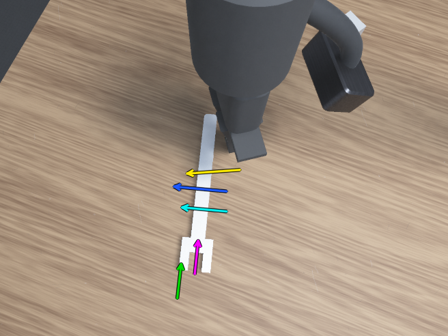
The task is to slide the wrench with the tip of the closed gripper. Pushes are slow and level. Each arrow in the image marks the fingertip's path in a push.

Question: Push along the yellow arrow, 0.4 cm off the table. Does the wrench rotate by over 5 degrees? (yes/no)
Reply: yes
